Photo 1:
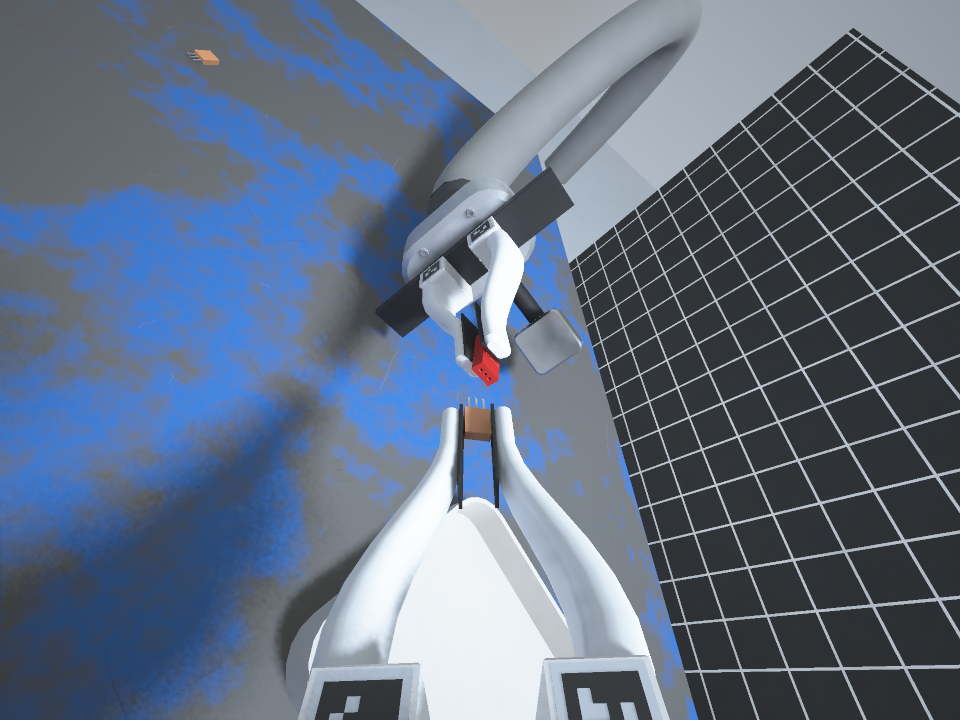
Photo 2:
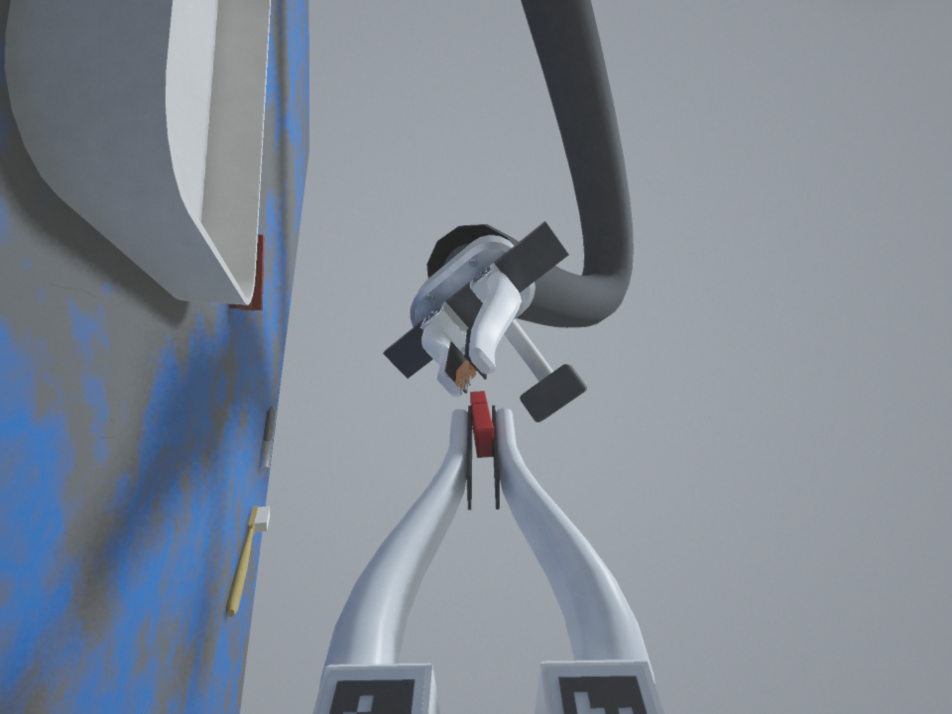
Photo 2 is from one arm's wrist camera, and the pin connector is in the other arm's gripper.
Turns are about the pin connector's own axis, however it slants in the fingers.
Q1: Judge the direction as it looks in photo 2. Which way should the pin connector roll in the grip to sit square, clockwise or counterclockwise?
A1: clockwise
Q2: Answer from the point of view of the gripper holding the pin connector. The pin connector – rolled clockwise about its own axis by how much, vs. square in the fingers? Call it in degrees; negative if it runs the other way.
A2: 12
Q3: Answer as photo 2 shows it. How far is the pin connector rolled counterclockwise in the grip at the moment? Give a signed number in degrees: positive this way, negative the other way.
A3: 12
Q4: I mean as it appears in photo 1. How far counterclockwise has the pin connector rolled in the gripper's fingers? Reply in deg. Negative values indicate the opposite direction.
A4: -12
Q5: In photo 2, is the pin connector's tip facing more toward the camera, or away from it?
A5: toward
